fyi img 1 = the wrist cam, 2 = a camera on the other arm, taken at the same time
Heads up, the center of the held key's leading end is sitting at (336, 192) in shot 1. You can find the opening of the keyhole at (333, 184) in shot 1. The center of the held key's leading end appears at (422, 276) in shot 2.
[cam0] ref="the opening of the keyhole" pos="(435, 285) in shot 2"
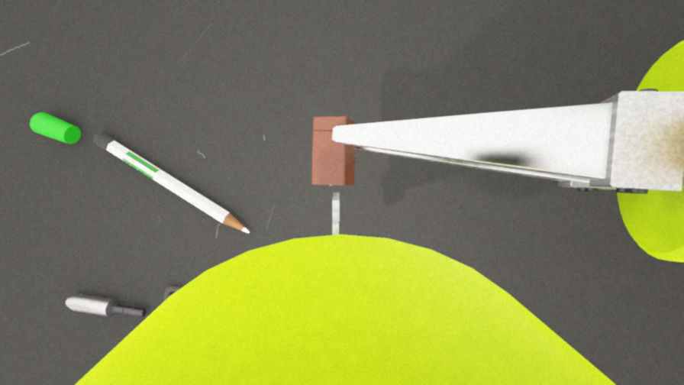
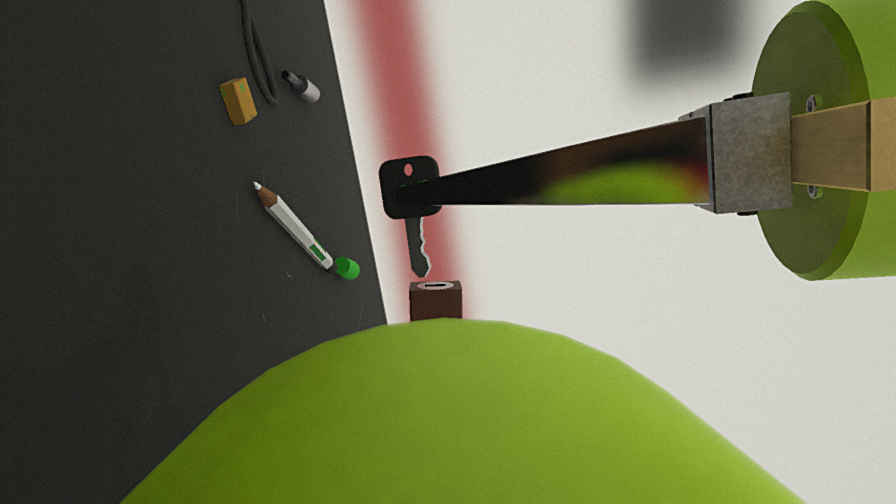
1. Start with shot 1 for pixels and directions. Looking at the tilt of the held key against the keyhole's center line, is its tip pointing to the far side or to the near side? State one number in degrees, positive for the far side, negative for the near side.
-6
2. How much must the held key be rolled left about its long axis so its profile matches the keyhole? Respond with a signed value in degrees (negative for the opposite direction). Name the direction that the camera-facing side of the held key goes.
17
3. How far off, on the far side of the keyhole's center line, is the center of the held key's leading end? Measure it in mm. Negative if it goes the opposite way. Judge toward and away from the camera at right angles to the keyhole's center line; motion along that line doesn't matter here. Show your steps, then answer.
Shot 1: tip at (336, 192), keyhole at (333, 184)
Shot 2: tip at (422, 276), keyhole at (435, 285)
Let g be the gap along the axis, d the offset away from shot 1's camera, and s the offset to the right in shot 1
s ≈ 1.1 mm
In shot 1 it looks 3.0 mm out along the axis: 1.0 g - 0.01 d = 3.0
In shot 2 it looks -4.0 mm across the axis (right is positive): -0.96 d - 0.27 s = -4.0
Solving: g = 3.0 mm, d = 3.9 mm
Final answer: 3.9
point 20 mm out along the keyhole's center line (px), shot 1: (332, 233)
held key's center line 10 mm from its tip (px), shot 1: (335, 215)
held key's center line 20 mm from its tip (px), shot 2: (414, 216)
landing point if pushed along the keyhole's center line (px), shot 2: (423, 285)
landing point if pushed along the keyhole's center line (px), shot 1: (336, 184)
